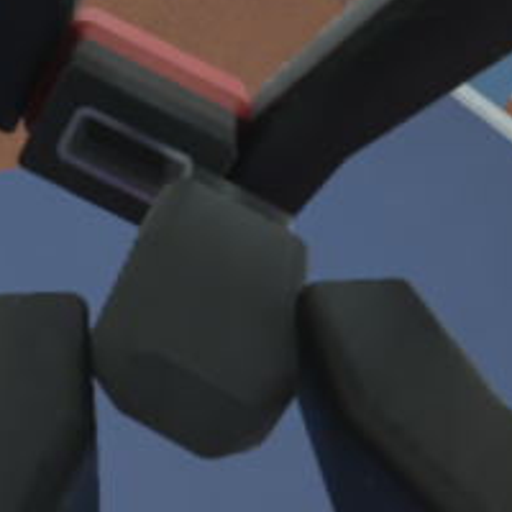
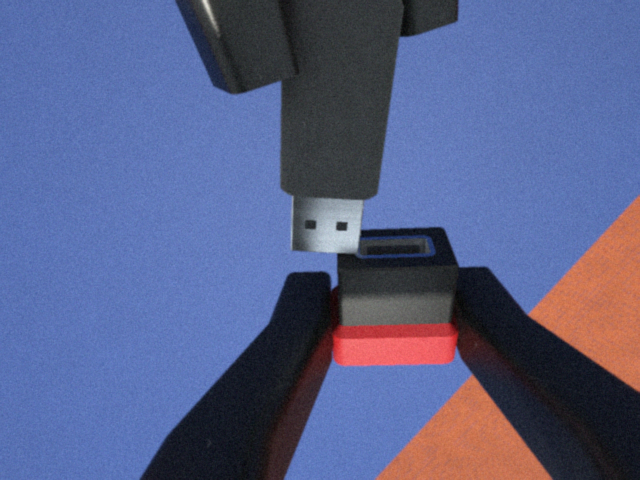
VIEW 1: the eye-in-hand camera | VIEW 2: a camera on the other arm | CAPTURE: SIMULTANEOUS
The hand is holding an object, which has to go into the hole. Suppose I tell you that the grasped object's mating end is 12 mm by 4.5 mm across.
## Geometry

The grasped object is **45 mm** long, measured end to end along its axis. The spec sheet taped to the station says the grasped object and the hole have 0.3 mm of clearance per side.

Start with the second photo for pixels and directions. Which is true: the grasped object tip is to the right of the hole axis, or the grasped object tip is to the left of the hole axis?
Left

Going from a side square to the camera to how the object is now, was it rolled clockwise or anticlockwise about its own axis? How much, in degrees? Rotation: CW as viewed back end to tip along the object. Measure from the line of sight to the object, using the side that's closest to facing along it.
2.4° anticlockwise

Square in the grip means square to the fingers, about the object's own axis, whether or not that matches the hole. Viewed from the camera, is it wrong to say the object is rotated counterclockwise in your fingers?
Yes

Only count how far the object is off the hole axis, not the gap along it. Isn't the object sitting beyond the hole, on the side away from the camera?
No

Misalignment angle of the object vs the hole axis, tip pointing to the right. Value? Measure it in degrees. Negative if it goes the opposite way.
-6.3

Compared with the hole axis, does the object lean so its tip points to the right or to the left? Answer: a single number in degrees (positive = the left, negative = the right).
+6.3
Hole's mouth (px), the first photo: (124, 158)
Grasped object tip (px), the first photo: (233, 206)
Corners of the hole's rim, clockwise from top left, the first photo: (84, 113), (186, 165), (164, 202), (63, 151)
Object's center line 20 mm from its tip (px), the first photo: (214, 276)
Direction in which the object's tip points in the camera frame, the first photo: [0.29, -0.33, 0.90]
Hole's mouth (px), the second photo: (393, 246)
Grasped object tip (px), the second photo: (324, 246)
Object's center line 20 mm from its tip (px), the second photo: (332, 140)
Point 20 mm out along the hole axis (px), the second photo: (398, 142)
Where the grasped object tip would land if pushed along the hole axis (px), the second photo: (324, 252)
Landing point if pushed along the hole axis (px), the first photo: (233, 201)
